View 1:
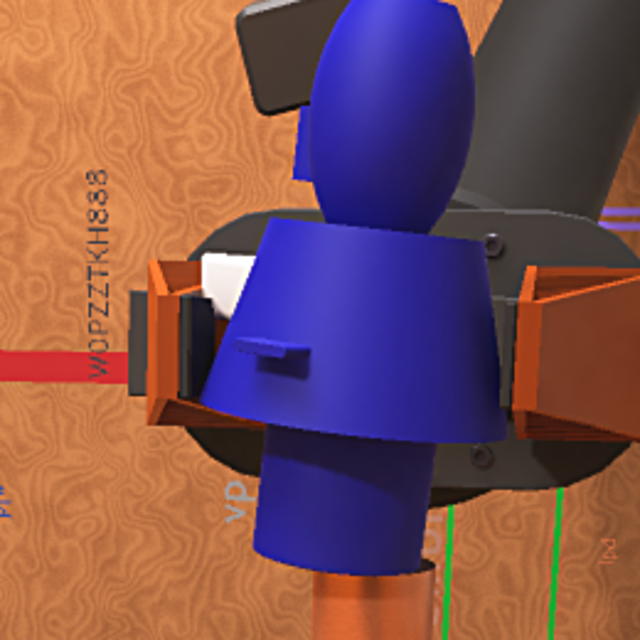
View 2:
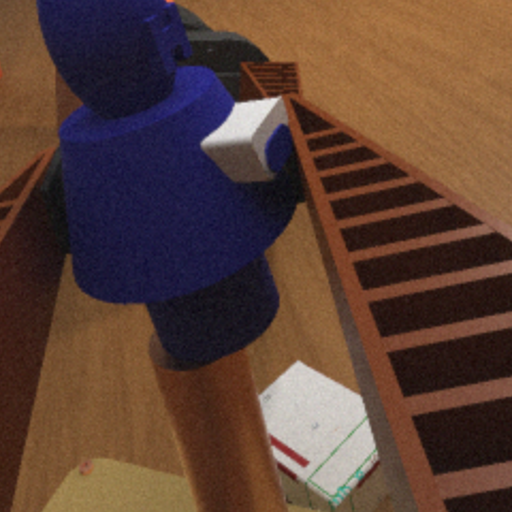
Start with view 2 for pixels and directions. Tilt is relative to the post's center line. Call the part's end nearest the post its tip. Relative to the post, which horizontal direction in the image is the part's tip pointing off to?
Right
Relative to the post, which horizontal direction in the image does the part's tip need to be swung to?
Left
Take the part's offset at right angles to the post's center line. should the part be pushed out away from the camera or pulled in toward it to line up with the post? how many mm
pulled in toward the camera, 2 mm
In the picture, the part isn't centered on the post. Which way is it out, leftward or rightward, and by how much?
Rightward, 6 mm
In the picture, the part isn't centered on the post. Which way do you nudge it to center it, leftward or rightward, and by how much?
Leftward, 6 mm
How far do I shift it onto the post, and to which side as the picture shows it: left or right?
6 mm to the left
